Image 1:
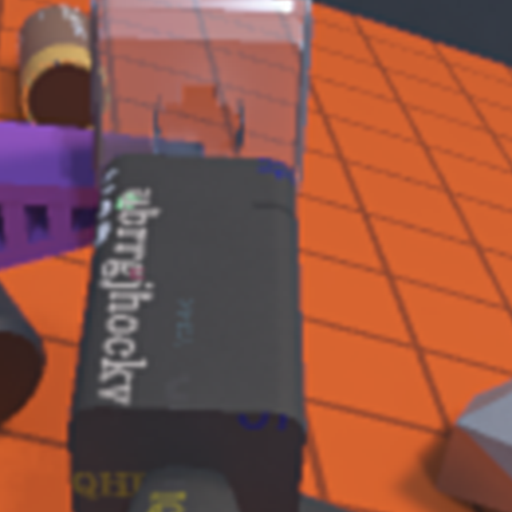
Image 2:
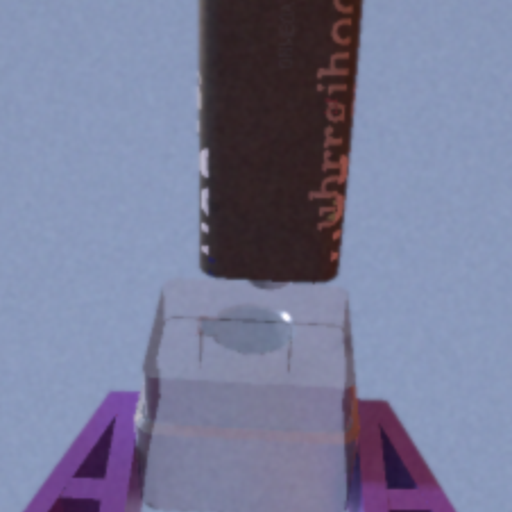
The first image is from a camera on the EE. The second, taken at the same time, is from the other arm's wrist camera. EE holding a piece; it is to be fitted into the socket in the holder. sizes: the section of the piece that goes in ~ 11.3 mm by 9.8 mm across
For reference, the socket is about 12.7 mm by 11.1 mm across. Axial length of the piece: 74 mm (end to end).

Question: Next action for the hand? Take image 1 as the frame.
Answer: Move the piece 1.9 mm towards the camera. Then push it straight in.
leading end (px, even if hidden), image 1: [200, 186]
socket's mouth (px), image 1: [198, 138]
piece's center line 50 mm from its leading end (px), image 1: [184, 489]
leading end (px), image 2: [268, 277]
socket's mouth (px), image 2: [252, 327]
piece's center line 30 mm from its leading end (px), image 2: [278, 58]
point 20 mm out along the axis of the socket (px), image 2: [257, 195]
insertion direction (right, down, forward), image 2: [-0.01, 0.77, 0.64]
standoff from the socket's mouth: 7.9 mm
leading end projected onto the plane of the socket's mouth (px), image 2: [266, 327]
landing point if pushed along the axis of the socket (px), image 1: [201, 151]
